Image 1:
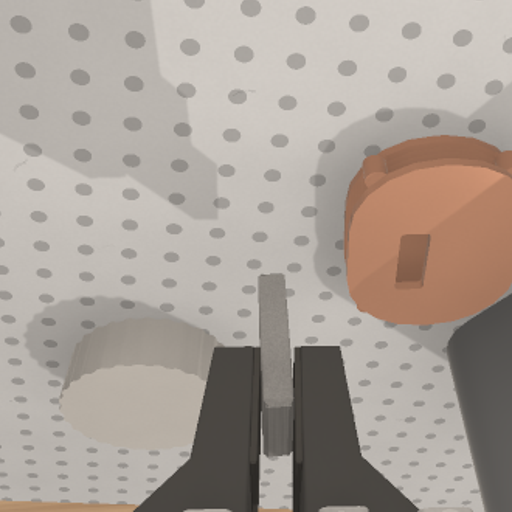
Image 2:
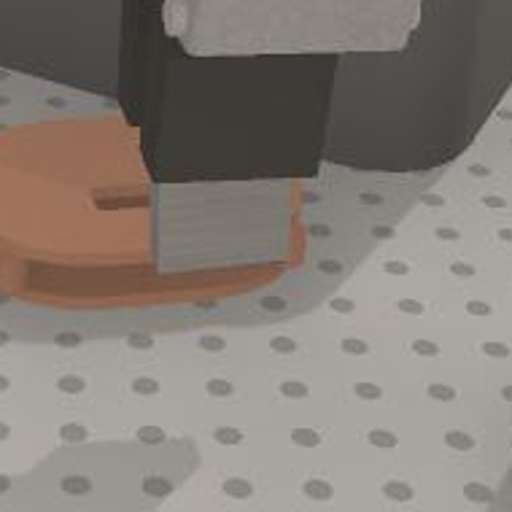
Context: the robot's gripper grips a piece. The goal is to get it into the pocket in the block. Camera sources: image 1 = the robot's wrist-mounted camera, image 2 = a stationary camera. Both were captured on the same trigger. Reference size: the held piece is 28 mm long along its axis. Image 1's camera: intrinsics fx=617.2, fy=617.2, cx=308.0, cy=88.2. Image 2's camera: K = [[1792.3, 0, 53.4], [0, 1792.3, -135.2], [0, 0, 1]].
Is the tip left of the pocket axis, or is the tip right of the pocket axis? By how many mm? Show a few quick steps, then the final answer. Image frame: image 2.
Tip at (219, 262), pocket at (154, 194)
Gap along the axis ≈ 8.3 mm
Pushed straight in, it lands at (214, 316)
Its miss has a component of 69.4 px right
Scale that way ≈ 7.15 px/mm
Offset = 69.4 / 7.15 = 9.7 mm
=> Right, 9.7 mm
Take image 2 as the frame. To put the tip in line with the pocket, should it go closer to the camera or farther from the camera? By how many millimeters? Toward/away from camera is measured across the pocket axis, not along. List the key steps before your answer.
Image 2: tip at (219, 262), pocket at (154, 194)
Image 1: tip at (271, 299), pocket at (412, 262)
Let g be the gap along the axis, d the offset away from image 2's camera, and s the offset to the right in image 2
s ≈ 9.7 mm
In image 2 it looks -8.0 mm out along the axis: 0.86 g + 0.51 d - 0.01 s = -8.0
In image 1 it looks -30.4 mm across the axis (right is positive): 0.85 d - 0.53 s = -30.4
Solving: g = 8.4 mm, d = -29.7 mm
=> Farther, 29.7 mm
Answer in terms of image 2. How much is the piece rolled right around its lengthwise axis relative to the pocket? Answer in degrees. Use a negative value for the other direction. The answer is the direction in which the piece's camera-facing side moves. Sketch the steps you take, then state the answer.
Across its tip, its midline runs from (158, 269) to (279, 256)
Matched to the pocket, that would run from (158, 270) to (279, 255)
So it's rolled about 2° left
=> -2
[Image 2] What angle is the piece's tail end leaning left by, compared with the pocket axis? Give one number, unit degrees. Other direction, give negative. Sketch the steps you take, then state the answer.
Tip at (219, 262)
10 mm back along its center line: (220, 194)
If it were straight, that would be at (225, 196)
The difference has a component of 4.7 px left
At about 7.8 px/mm, that's 4.7 / 7.8 = 0.6 mm
Its tail end leans asin(0.6 / 10) = 3° that way, so its tip points right
=> 3
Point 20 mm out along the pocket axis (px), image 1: (430, 345)
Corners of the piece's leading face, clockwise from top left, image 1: (260, 273), (281, 272), (281, 323), (261, 324)
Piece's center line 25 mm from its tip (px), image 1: (277, 416)
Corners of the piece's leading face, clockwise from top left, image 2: (154, 261), (275, 248), (284, 264), (161, 277)
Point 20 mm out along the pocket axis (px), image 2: (163, 73)
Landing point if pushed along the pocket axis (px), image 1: (271, 267)
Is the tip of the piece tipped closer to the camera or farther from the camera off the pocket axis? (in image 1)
Farther
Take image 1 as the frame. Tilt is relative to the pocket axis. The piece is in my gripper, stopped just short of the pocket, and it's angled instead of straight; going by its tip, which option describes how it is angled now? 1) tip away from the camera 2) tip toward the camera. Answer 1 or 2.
1
